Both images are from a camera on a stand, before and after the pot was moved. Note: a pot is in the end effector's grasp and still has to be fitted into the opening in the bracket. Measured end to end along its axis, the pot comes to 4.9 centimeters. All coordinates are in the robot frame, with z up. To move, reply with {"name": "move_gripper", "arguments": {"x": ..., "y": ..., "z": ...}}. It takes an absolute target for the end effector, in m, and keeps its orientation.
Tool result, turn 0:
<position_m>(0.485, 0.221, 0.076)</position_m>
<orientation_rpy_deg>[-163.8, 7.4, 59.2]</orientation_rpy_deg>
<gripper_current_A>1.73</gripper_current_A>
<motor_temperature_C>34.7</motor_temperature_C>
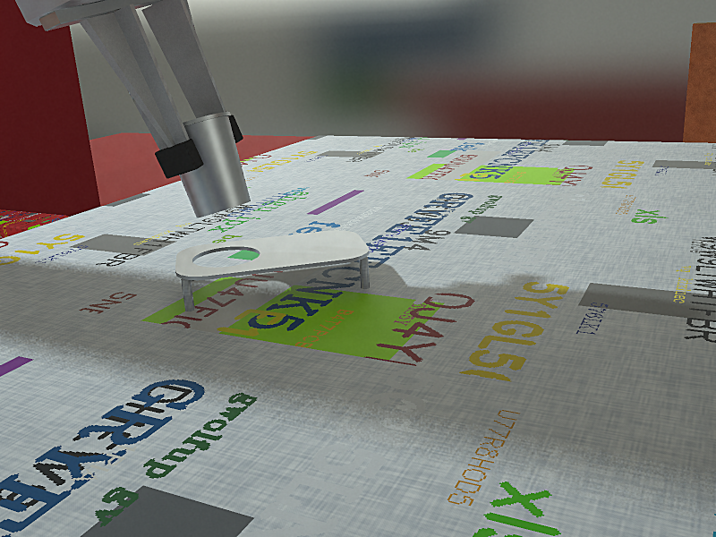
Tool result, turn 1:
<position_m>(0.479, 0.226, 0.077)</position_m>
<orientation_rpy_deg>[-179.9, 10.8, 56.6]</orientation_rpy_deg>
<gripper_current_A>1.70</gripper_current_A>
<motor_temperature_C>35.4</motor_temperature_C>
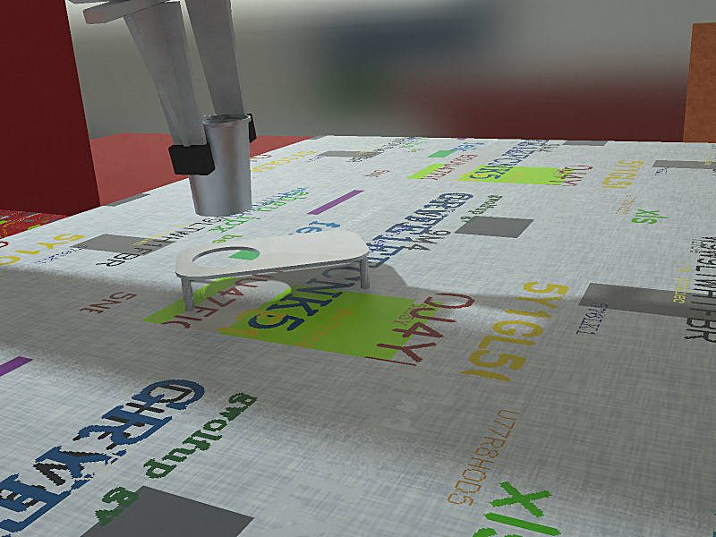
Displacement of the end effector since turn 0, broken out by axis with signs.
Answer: (-0.006, 0.005, 0.001)
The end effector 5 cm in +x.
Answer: {"name": "move_gripper", "arguments": {"x": 0.529, "y": 0.226, "z": 0.077}}
